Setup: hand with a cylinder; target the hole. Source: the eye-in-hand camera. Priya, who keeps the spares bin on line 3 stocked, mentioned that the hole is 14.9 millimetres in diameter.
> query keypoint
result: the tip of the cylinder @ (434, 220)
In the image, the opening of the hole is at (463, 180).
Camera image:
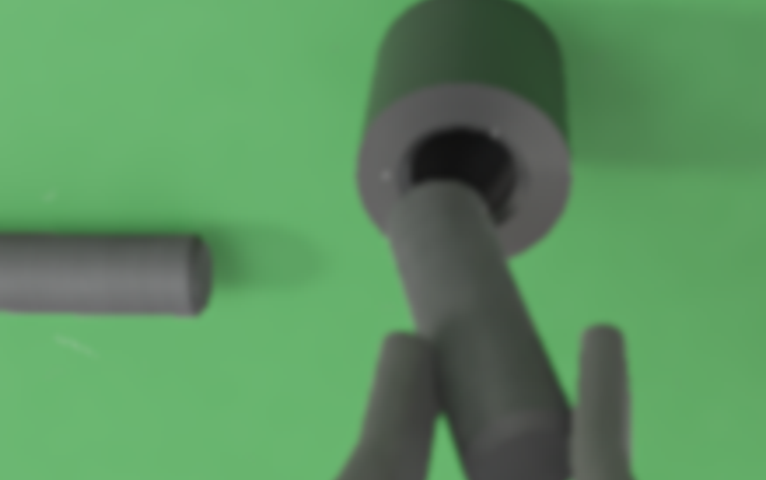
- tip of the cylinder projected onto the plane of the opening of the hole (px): (435, 207)
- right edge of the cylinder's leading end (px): (474, 218)
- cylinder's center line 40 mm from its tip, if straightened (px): (420, 429)
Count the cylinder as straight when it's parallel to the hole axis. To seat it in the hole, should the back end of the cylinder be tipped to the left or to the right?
left
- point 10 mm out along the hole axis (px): (461, 223)
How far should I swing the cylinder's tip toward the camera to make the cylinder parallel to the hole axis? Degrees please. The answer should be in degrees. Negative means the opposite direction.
3
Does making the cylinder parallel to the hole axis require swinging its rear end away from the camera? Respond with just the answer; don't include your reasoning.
yes
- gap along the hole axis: 3.2 mm
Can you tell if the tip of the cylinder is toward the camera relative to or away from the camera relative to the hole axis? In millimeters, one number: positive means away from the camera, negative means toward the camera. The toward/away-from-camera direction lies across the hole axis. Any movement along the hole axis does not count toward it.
4.7
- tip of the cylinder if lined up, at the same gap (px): (462, 193)
